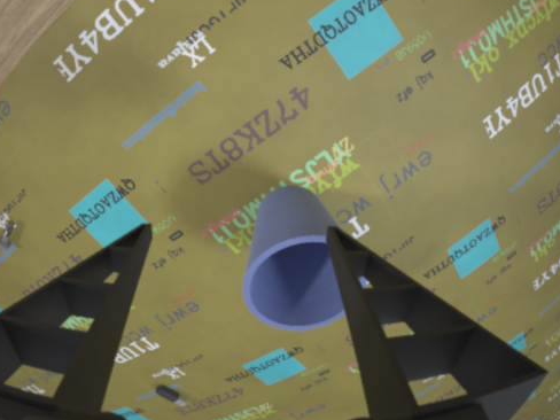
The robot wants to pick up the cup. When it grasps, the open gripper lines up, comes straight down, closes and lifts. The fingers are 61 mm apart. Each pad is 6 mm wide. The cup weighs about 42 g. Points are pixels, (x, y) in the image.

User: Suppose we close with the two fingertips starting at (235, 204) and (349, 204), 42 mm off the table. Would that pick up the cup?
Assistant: No
